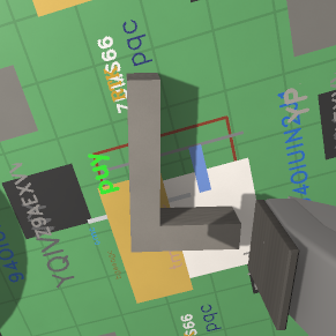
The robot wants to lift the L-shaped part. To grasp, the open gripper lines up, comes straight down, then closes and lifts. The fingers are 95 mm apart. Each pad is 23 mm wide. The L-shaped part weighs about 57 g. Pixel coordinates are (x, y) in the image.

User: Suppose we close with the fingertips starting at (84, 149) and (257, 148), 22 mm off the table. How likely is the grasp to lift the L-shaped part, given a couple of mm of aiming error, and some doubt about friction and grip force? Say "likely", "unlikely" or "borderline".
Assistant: borderline
